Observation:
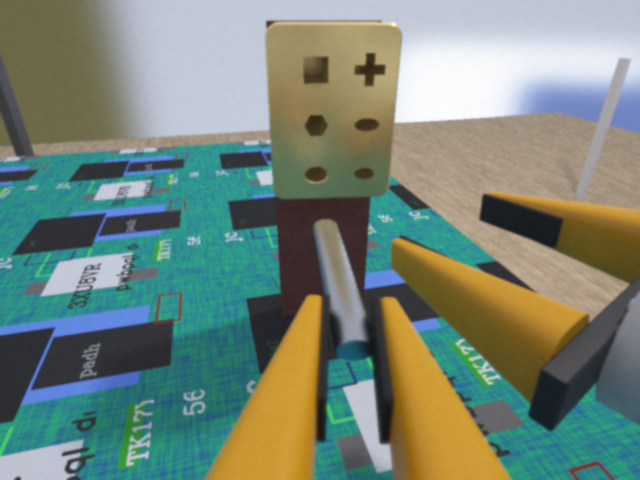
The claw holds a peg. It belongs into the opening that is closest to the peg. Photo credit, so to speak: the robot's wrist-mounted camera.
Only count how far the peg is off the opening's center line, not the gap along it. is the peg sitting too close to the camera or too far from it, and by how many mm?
too far from the camera, 5 mm
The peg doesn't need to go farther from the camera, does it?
No, it doesn't.
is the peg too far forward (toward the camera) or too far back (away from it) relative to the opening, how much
too far back, 5 mm
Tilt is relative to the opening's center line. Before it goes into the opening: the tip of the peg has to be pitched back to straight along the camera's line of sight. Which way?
Toward the lens
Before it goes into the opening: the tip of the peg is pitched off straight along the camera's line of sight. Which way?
Away from the lens
